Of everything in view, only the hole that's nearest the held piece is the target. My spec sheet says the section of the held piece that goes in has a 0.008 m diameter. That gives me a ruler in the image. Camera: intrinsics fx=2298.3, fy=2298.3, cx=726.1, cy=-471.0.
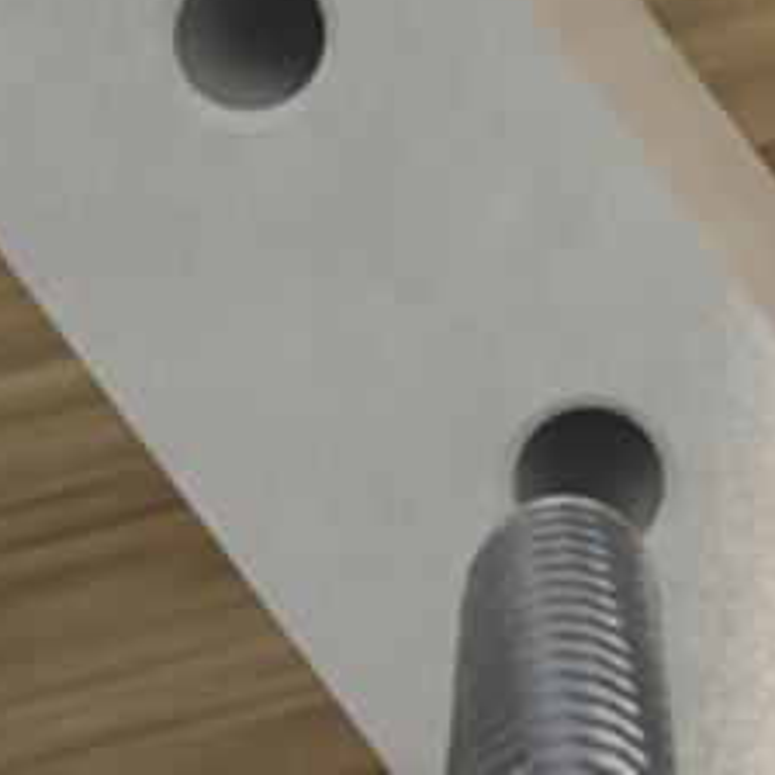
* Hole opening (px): [588, 489]
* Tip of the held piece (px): [560, 590]
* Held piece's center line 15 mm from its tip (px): [561, 761]
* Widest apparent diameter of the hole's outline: 157 px
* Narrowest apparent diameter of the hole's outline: 152 px
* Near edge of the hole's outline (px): [593, 411]
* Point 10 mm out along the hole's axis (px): [584, 557]
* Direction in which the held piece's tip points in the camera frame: [-0.07, 0.07, 0.99]
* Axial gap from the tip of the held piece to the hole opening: 3.95 cm
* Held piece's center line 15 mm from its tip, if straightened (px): [546, 770]
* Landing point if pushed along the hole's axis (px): [583, 312]
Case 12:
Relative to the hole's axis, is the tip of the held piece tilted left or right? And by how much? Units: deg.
Left, 2°
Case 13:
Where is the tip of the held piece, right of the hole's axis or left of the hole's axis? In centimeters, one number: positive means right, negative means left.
-0.10
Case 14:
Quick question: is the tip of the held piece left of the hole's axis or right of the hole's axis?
Left
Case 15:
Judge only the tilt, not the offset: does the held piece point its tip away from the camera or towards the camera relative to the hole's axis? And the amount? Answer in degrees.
Away, 1°
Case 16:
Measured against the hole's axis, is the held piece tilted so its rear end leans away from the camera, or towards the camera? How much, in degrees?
Towards, 1°
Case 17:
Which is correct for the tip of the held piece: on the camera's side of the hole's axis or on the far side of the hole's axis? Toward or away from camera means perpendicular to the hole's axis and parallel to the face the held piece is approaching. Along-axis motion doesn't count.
Camera's side
